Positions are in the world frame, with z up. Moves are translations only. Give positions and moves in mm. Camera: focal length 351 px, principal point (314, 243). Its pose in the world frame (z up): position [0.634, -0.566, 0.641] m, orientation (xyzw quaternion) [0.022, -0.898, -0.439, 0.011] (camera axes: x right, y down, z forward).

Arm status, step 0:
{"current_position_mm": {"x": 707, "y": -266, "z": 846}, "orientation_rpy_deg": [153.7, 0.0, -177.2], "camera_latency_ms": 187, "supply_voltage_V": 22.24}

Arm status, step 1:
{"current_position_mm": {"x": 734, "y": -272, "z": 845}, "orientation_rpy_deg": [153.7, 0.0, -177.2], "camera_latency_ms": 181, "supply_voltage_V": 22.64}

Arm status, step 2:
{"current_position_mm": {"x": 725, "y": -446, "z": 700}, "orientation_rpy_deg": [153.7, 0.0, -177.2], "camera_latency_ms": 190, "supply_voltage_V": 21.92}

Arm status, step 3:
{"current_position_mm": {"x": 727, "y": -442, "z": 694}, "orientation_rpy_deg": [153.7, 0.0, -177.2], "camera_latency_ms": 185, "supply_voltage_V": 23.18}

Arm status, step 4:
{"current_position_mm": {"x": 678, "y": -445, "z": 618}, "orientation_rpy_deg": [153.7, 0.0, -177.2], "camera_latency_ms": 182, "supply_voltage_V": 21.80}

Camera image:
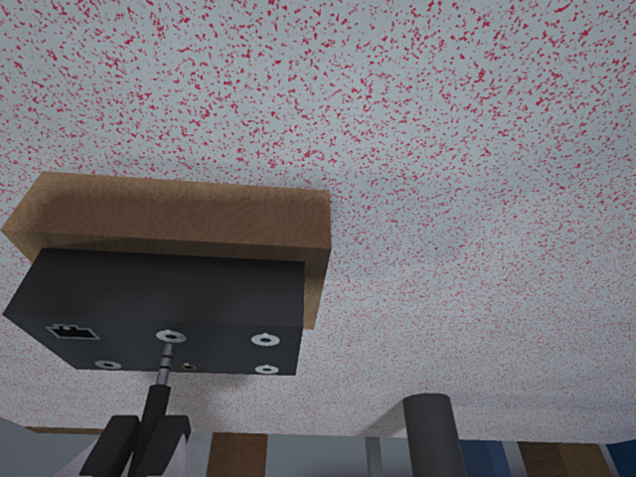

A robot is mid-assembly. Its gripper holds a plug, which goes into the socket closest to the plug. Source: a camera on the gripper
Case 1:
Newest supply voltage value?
21.80 V
